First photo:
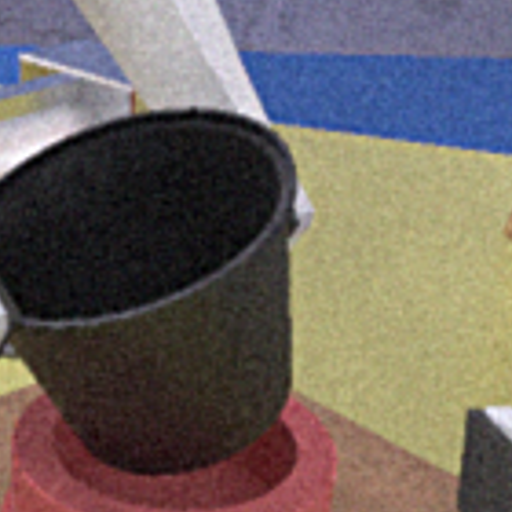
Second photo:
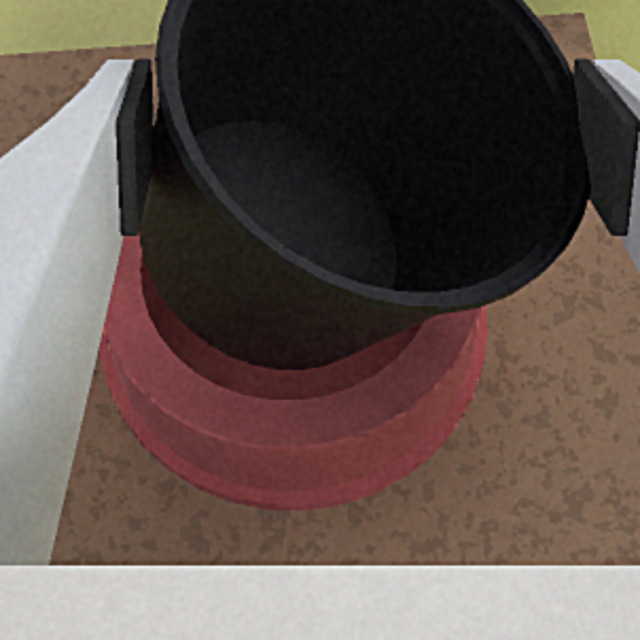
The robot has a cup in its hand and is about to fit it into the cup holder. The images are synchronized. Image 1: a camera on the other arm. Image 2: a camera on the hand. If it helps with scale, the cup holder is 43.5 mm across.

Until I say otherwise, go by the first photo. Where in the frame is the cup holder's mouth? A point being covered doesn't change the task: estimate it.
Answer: [174, 440]

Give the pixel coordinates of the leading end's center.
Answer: [181, 393]

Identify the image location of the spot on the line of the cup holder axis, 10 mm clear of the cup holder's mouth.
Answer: [178, 390]

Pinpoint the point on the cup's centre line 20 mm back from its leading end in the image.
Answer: [151, 304]

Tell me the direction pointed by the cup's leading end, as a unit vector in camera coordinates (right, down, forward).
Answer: [0.29, 0.67, 0.68]

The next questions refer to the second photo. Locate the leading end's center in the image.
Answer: [273, 237]

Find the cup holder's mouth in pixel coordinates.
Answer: [288, 259]

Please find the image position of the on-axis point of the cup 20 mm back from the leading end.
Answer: [325, 168]

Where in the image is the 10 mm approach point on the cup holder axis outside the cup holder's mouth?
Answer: [285, 225]

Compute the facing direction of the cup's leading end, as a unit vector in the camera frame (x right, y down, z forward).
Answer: [-0.33, 0.51, 0.79]

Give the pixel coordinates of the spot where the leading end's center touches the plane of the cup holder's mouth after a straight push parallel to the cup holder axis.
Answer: [275, 266]

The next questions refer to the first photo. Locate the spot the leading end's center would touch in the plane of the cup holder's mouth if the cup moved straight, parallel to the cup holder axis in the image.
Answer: [178, 434]

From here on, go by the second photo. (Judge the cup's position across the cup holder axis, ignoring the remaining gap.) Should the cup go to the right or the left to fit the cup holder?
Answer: It should go to the right.

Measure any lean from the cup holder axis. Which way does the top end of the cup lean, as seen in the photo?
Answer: Right

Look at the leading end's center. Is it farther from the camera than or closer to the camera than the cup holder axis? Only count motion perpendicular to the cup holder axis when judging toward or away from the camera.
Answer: Closer

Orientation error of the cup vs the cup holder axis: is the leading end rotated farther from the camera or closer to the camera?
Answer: Farther

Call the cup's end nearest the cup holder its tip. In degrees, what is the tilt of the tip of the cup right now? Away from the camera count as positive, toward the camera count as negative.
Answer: +3.8°
